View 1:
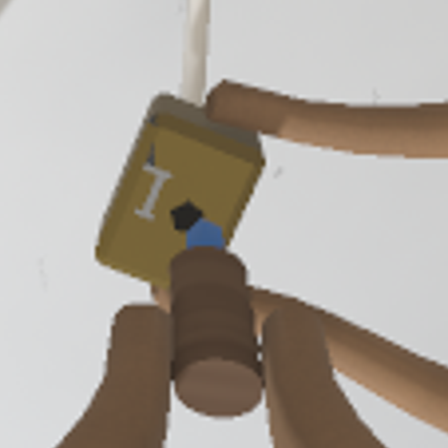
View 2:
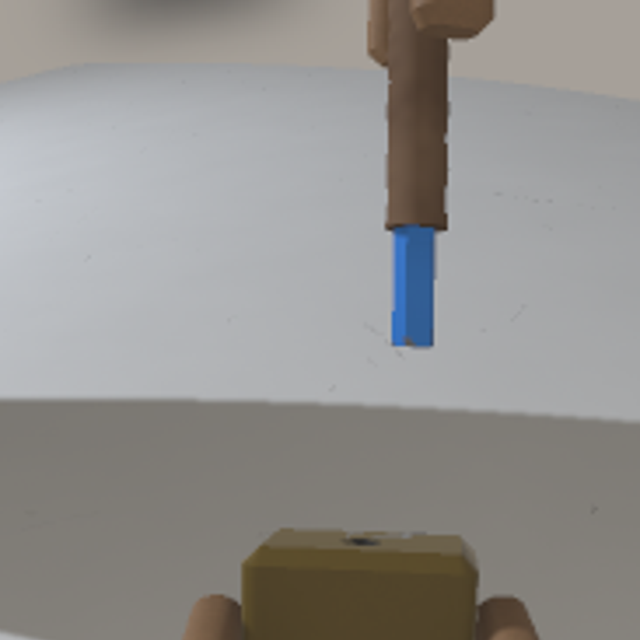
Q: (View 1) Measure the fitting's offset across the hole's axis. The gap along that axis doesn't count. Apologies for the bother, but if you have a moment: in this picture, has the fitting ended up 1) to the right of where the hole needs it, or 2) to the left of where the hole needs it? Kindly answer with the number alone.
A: 1
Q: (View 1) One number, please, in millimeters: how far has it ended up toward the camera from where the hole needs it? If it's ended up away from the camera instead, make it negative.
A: +5.6 mm
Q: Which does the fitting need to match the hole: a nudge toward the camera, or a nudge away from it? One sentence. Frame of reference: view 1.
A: It needs a nudge away from the camera.
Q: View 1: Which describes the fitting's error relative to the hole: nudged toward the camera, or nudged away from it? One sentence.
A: It's nudged toward the camera.
